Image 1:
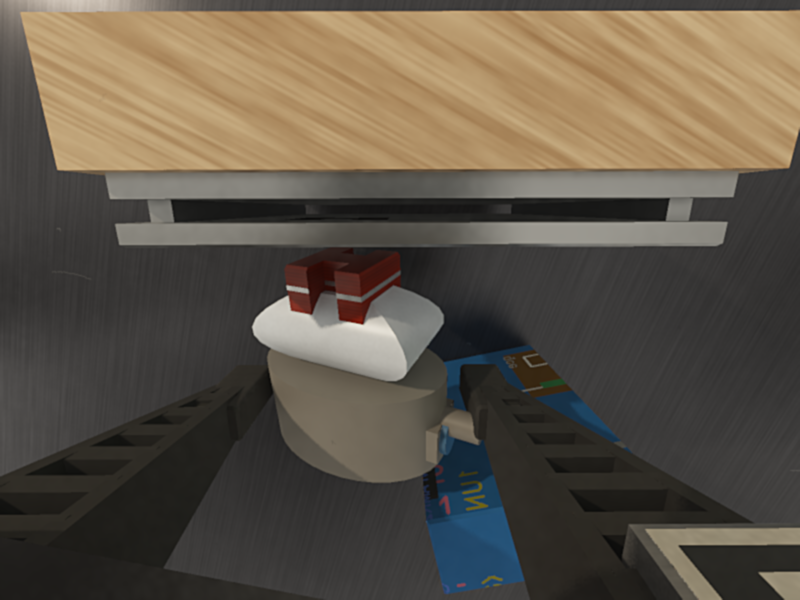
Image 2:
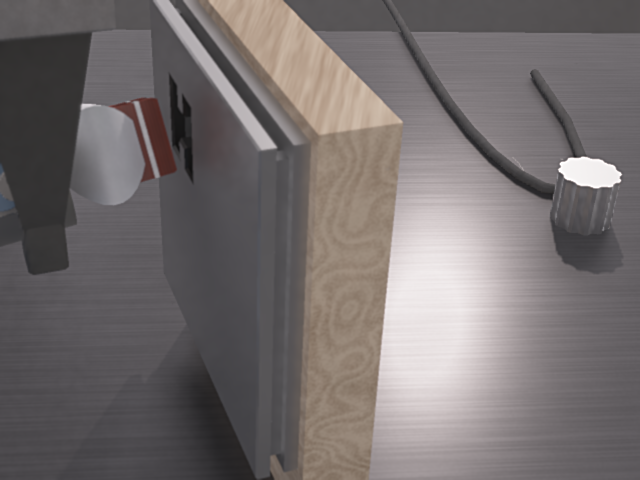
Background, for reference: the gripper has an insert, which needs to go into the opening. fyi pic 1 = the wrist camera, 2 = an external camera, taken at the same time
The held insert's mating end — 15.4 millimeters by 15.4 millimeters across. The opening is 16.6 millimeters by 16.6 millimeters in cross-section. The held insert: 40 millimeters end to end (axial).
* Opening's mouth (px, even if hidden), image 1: [343, 235]
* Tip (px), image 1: [344, 257]
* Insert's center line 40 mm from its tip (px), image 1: [359, 426]
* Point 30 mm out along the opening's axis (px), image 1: [349, 385]
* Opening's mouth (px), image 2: [181, 128]
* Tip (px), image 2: [161, 133]
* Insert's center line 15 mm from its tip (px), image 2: [90, 152]
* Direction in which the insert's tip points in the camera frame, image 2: [0.92, -0.29, 0.26]
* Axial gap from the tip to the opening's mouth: 4 mm
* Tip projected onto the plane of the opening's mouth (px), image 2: [181, 130]
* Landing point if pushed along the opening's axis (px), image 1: [343, 235]
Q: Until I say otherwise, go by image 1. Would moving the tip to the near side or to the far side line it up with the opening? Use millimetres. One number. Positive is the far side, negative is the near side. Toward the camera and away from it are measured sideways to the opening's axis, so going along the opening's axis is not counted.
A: -1
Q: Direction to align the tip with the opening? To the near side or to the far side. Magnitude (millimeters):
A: Near side, 1 mm
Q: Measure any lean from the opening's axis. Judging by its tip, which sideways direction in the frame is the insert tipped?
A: Left
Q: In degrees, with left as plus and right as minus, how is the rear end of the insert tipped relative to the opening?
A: -2°
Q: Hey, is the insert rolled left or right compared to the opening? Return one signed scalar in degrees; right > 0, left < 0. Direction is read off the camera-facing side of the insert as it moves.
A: -25
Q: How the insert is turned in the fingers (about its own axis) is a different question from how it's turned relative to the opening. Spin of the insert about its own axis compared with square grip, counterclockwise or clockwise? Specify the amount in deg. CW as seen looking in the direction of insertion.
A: Counterclockwise, 25°
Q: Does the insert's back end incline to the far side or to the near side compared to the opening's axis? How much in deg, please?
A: Far side, 8°
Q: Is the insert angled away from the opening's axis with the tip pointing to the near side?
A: Yes
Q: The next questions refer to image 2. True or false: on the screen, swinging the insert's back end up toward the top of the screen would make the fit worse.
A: False
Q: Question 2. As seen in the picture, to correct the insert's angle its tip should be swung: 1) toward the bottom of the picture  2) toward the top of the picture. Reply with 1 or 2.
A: 1
